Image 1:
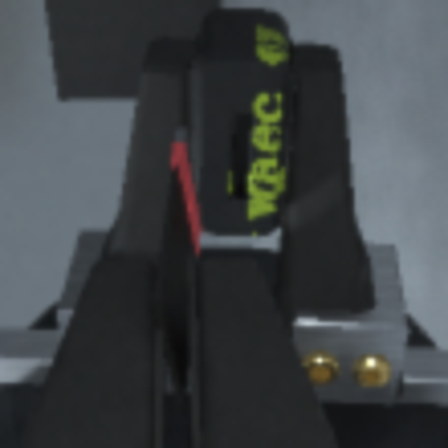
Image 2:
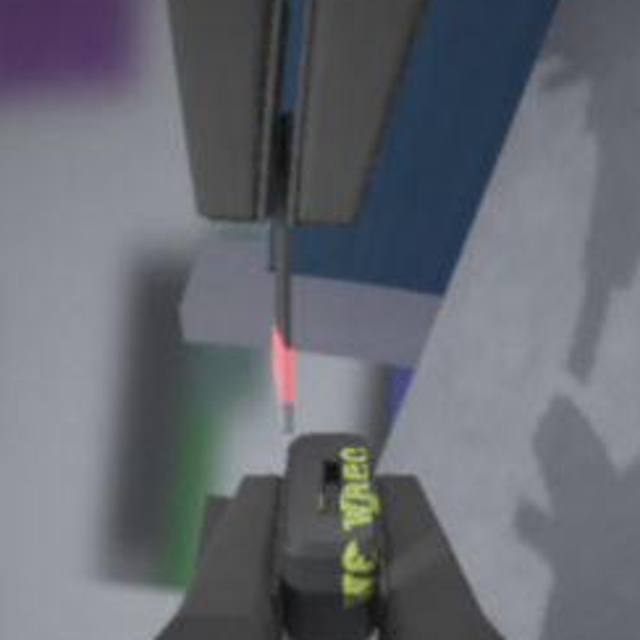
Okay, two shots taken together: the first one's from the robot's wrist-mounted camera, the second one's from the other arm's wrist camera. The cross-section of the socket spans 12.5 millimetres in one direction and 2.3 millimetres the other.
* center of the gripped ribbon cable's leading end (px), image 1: [189, 171]
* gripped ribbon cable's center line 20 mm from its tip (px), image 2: [282, 251]
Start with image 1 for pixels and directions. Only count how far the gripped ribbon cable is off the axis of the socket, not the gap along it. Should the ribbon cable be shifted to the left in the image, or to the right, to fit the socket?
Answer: It should be shifted to the right.
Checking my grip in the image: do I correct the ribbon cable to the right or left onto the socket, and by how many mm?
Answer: Right, 6.1 mm
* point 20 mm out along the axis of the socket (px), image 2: [332, 332]
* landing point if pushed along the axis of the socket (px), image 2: [286, 473]
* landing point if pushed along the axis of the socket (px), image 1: [194, 138]
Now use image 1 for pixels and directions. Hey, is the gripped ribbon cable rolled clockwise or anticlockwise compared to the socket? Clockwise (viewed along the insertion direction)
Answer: anticlockwise
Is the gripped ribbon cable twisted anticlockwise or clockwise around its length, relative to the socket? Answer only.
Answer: anticlockwise
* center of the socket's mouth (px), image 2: [332, 484]
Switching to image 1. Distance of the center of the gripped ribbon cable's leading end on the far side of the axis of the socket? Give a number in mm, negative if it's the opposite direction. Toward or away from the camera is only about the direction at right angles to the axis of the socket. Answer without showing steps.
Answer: -2.2
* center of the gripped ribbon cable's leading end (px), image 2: [283, 414]
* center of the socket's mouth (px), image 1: [241, 158]
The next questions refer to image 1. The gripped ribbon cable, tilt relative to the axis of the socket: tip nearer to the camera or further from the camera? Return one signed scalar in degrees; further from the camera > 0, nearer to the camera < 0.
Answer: 3
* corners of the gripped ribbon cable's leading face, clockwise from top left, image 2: [274, 398], [283, 397], [294, 433], [284, 434]
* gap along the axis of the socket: 8.5 mm
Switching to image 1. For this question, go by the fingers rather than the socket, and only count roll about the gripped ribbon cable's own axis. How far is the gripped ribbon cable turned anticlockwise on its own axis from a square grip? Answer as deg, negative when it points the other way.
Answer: 10
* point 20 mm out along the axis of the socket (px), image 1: [236, 246]
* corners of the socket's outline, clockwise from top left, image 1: [233, 114], [252, 114], [248, 200], [230, 199]
